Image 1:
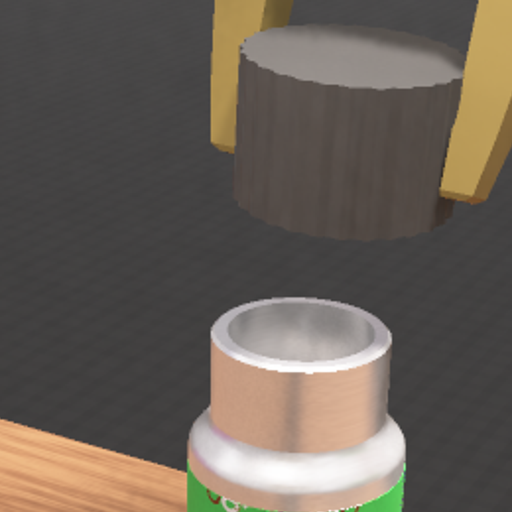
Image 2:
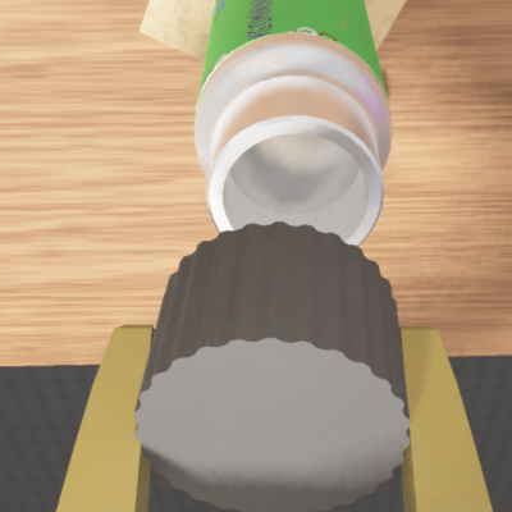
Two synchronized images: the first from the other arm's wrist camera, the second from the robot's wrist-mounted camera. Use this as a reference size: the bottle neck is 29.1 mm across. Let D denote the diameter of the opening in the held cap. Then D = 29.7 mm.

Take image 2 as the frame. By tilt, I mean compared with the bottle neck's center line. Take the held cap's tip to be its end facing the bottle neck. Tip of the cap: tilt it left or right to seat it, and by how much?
Left by 2°
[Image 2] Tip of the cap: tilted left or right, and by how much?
Right by 2°
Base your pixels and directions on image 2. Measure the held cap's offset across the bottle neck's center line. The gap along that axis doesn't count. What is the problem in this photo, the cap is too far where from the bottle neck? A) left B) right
A
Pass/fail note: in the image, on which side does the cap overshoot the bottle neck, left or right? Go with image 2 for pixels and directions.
Left
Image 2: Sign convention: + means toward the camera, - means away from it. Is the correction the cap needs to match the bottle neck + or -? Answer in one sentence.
The correction is +.
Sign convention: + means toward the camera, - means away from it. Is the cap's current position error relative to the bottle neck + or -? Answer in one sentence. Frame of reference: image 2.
The error is -.
